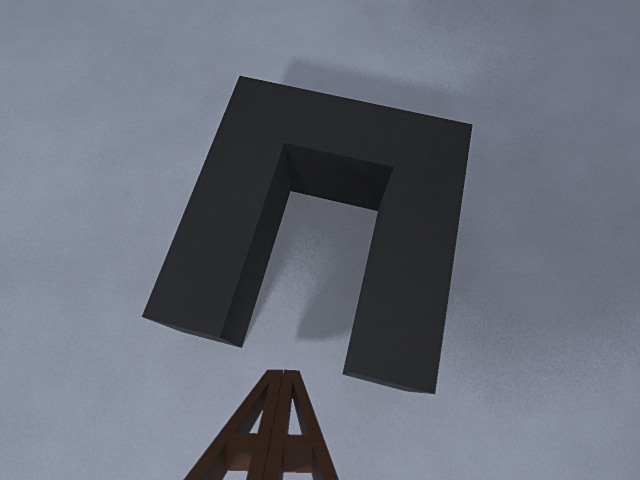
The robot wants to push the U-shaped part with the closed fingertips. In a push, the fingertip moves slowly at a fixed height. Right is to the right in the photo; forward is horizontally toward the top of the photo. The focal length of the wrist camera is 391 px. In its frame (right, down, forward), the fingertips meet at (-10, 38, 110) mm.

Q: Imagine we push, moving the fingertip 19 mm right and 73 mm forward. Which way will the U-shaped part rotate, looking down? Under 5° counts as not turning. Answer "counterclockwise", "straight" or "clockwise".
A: straight

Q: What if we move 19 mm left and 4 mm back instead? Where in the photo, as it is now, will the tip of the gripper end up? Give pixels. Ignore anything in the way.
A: (215, 390)

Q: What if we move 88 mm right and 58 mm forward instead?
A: (551, 191)
